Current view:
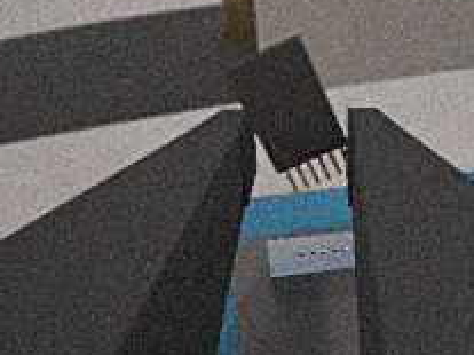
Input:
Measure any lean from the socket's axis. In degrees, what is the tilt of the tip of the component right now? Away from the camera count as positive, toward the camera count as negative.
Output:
+3.2°

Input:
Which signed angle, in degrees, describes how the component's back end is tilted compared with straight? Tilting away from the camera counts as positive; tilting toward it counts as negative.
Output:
-3.2°

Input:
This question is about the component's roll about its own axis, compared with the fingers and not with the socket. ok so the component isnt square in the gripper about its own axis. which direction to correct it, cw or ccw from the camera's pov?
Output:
cw

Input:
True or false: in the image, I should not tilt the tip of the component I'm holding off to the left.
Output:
False

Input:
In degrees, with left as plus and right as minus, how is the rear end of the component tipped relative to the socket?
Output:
+20.2°

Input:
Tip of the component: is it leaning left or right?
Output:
Right.

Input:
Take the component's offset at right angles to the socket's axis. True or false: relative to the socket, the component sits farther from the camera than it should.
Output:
True

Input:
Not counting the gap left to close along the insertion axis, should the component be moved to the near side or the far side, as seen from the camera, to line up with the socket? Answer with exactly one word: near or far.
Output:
near

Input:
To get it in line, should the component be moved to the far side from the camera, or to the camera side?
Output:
To the camera side, 2.3 mm.
